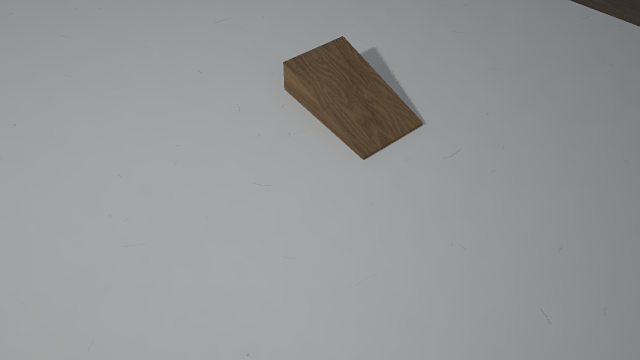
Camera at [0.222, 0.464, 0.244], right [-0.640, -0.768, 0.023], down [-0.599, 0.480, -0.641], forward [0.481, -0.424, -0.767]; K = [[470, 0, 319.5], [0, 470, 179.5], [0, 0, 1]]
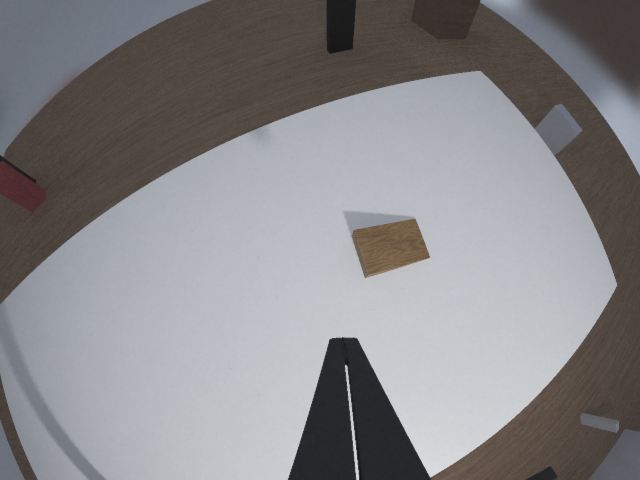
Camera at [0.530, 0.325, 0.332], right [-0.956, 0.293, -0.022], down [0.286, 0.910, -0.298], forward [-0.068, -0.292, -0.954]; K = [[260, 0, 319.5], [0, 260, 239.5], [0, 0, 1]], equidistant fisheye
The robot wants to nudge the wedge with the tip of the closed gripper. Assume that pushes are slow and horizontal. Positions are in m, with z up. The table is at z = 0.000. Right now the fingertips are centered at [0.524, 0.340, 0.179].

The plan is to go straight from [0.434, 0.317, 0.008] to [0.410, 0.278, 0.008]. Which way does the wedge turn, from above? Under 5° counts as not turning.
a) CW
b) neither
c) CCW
c
